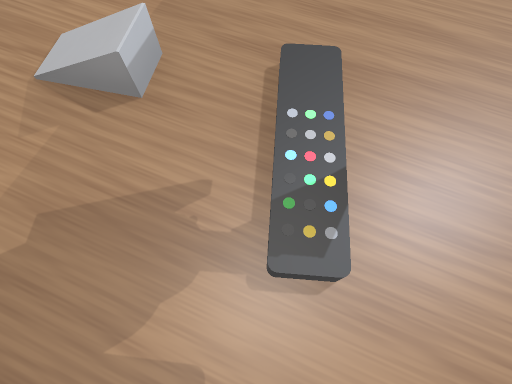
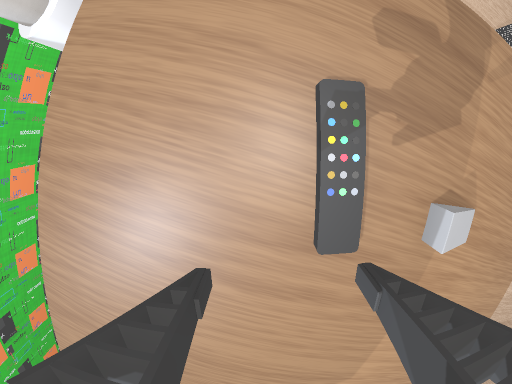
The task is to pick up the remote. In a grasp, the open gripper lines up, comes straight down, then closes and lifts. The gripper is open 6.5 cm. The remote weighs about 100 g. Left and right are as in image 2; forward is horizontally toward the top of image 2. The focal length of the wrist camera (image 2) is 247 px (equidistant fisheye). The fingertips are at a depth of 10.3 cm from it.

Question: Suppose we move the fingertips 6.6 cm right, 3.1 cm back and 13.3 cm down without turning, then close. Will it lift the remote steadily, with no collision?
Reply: Yes.

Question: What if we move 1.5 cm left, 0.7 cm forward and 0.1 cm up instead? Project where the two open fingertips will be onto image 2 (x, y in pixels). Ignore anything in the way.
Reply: (176, 263) and (326, 262)

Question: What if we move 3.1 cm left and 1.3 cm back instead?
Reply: (153, 295) and (287, 299)

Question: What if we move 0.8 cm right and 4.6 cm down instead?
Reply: (237, 237) and (342, 234)

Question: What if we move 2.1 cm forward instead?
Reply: (208, 234) and (362, 230)
